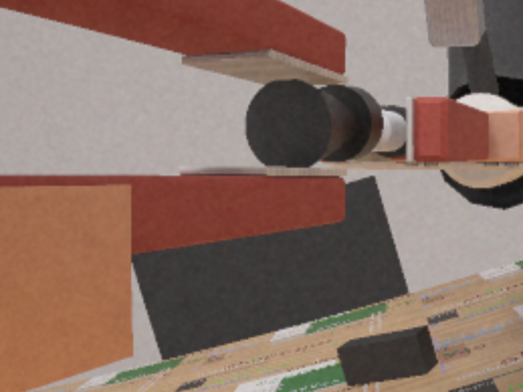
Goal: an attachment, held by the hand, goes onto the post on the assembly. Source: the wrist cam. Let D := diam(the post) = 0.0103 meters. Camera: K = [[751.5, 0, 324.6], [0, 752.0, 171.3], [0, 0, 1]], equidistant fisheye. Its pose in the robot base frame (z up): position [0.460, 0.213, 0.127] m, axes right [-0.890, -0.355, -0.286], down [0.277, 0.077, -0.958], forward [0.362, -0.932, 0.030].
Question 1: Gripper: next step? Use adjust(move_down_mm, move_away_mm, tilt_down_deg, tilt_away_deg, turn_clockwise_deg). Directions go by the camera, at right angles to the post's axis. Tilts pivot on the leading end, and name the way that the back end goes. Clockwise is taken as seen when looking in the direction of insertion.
adjust(1.0, -1.3, -3, 0, 0)
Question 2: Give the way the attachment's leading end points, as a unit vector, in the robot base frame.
[-0.02, -1.00, -0.01]
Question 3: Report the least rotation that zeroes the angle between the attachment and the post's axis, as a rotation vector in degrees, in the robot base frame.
[3, 0, 1]
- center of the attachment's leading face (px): [348, 123]
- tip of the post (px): [368, 129]
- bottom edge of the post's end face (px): [367, 144]
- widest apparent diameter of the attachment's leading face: 74 px
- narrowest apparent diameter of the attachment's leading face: 69 px
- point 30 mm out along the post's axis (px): [321, 125]
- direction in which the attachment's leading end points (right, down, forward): [0.37, -0.07, 0.93]
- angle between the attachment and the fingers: 5°
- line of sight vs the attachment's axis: 20°
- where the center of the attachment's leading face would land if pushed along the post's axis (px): [364, 124]
